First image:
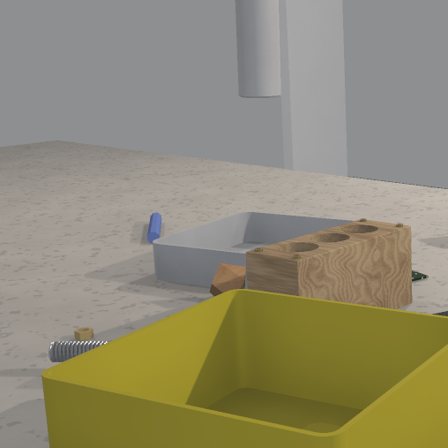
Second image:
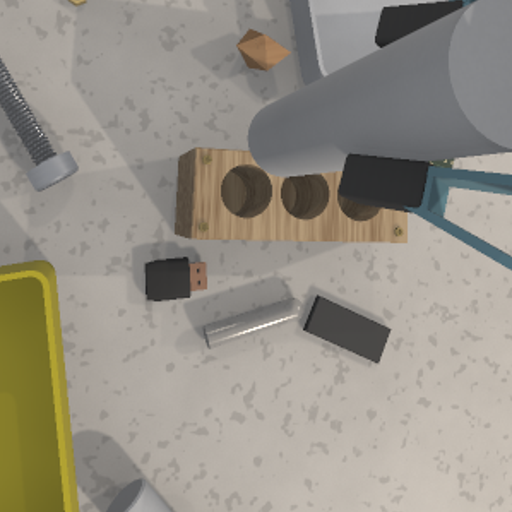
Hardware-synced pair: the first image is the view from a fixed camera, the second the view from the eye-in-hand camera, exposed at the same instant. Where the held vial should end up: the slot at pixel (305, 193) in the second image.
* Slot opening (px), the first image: (329, 237)
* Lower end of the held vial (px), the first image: (260, 96)
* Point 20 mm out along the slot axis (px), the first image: (328, 206)
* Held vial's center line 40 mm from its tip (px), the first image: (257, 25)
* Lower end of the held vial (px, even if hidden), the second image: (283, 139)
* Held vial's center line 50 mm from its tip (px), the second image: (349, 119)
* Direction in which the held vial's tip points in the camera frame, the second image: [-0.31, 0.13, 0.94]
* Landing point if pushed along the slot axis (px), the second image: (222, 160)
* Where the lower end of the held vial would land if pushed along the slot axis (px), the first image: (267, 248)
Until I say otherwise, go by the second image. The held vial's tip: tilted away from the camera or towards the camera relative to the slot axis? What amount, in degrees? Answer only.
Towards, 0.6°
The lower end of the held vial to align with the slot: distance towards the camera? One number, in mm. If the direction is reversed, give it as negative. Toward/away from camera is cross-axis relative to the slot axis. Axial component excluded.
-37.6
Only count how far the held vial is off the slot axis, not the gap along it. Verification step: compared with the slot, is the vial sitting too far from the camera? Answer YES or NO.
NO
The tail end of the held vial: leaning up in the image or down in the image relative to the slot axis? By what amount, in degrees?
Down, 0.9°
